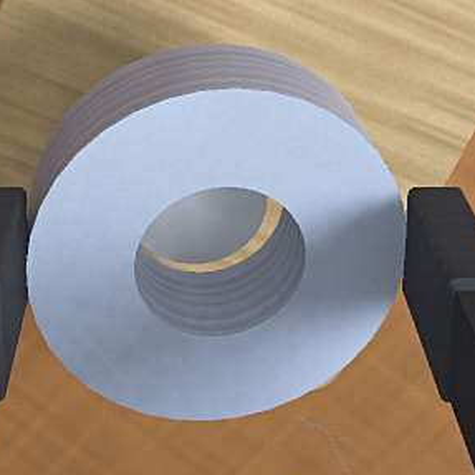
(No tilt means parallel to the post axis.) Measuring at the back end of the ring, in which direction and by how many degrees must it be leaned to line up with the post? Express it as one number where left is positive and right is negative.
+7°
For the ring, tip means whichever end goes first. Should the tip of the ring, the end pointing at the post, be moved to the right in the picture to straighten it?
Yes
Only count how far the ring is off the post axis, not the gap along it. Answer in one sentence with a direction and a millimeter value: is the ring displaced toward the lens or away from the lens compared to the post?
It is displaced 1.1 mm toward the lens.
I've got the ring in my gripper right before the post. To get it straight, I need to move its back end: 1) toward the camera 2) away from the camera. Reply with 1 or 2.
1
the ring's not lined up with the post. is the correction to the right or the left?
to the left
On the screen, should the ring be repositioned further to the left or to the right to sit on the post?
It should be repositioned further to the left.
